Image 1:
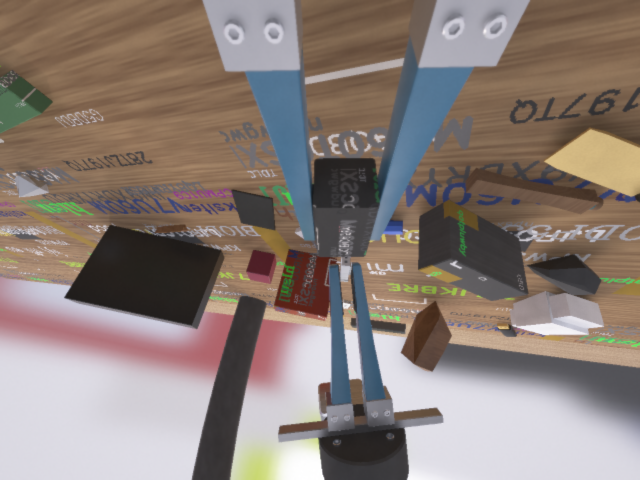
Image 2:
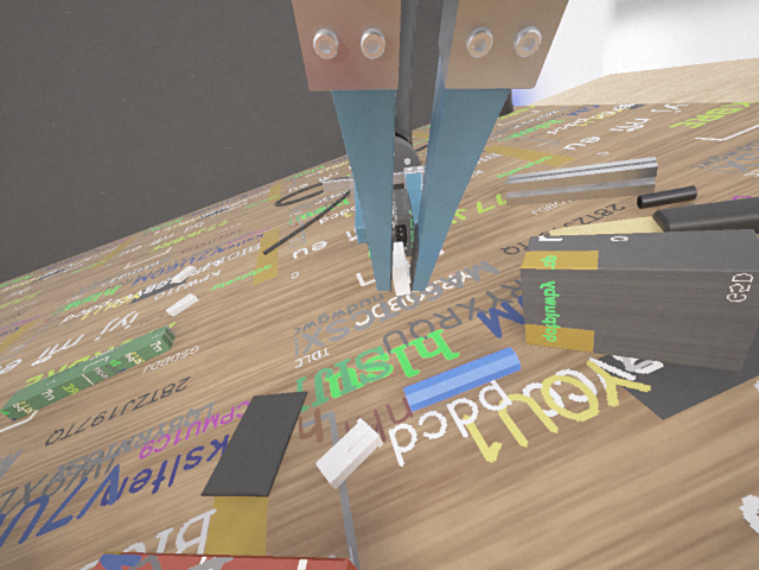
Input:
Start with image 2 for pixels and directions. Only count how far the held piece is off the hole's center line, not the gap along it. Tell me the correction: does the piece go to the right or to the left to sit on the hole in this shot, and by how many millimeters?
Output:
To the right, 2 millimeters
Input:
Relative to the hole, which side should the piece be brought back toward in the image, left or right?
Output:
Right
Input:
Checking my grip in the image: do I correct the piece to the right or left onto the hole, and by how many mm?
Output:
Right, 2 mm
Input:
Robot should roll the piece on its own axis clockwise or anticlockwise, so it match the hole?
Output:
clockwise
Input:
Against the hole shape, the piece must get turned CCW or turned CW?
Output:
CW
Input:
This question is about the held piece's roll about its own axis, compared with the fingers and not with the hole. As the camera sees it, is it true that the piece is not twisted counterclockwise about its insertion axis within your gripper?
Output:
No
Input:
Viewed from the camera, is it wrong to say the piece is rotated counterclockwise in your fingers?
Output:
No
